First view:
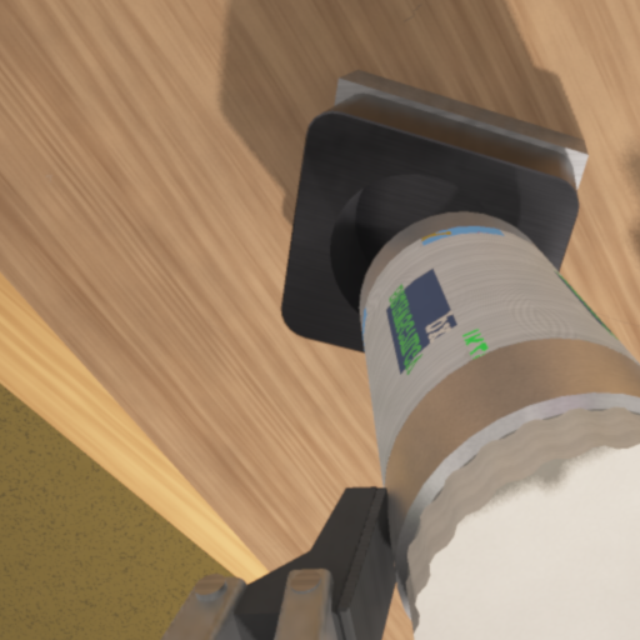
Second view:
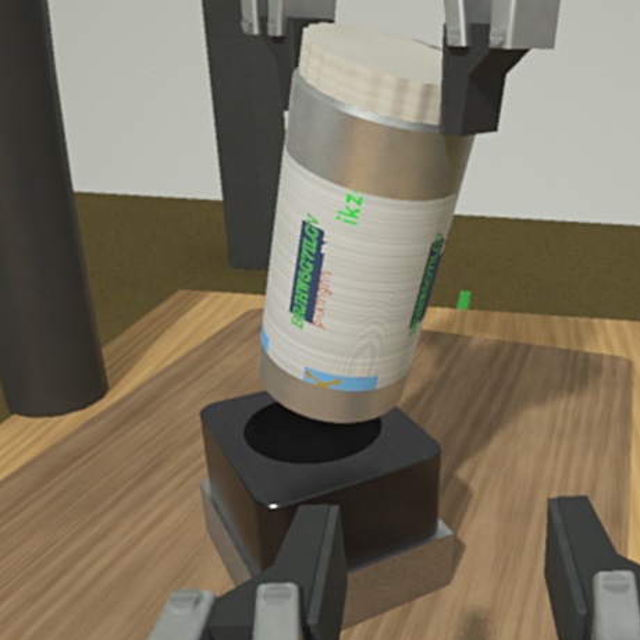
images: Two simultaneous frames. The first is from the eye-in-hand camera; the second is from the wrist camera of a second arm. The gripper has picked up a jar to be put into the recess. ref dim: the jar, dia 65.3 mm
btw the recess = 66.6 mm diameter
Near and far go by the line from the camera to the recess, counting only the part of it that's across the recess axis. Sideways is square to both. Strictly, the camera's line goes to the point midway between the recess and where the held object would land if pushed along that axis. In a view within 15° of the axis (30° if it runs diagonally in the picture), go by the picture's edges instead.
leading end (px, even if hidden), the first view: (459, 305)
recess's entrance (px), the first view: (418, 262)
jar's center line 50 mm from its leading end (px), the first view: (489, 370)
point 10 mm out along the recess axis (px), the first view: (414, 271)
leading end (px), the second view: (332, 376)
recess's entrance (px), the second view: (313, 426)
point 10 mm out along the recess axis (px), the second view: (312, 408)
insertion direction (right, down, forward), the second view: [-0.04, 0.89, 0.45]
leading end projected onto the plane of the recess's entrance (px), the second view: (334, 442)
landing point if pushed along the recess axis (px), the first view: (468, 269)
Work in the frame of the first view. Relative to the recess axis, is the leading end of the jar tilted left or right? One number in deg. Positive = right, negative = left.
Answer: -14
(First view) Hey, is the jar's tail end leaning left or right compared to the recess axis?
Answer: right
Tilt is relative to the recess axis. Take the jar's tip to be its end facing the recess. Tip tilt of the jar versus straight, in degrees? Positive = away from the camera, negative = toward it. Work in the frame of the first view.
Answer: +7°
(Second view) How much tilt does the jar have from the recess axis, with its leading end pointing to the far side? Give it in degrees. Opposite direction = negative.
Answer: 12
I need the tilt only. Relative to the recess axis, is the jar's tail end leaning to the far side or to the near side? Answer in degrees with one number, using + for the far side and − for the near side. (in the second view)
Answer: -12
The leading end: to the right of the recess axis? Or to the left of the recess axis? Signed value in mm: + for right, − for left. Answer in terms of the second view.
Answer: 9
